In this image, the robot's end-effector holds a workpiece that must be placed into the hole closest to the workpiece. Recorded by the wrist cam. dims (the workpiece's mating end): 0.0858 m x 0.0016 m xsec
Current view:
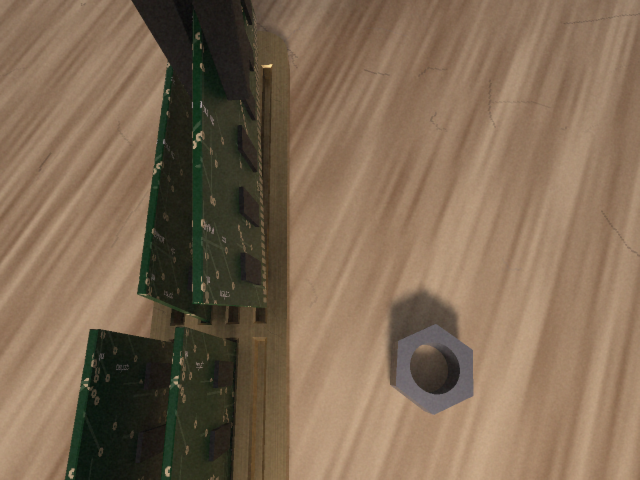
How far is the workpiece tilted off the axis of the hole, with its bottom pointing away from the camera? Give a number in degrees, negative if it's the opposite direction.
7
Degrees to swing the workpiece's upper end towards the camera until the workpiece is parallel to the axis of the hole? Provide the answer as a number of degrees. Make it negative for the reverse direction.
-7
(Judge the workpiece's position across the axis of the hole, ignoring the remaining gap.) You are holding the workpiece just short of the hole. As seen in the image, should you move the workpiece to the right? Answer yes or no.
No
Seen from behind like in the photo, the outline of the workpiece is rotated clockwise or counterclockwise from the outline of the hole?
counterclockwise
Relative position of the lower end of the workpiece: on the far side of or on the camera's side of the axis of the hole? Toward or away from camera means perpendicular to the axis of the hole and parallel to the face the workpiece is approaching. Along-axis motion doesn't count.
far side
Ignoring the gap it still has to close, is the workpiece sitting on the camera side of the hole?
No
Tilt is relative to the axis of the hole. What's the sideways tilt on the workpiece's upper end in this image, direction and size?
Left, 6°
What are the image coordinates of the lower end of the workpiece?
(258, 151)
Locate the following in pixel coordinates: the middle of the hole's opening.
(263, 178)
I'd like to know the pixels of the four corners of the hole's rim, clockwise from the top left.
(262, 68), (270, 68), (264, 317), (255, 317)
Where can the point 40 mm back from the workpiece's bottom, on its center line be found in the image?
(205, 59)
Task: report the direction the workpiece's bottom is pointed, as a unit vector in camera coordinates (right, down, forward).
[0.08, 0.19, 0.98]
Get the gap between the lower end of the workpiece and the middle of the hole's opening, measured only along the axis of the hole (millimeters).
12.7 mm
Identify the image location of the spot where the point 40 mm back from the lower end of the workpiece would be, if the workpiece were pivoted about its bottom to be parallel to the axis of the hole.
(221, 32)
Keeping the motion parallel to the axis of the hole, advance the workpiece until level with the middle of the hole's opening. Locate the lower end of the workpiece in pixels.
(265, 173)
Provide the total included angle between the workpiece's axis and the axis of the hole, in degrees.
9°
